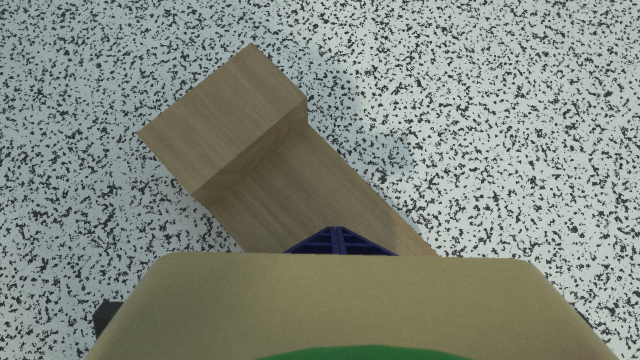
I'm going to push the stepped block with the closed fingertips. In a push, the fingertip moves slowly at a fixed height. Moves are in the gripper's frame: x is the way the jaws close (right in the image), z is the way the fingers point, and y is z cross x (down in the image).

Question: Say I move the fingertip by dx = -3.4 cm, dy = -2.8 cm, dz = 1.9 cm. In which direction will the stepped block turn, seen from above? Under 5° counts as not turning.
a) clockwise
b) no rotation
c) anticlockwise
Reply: b
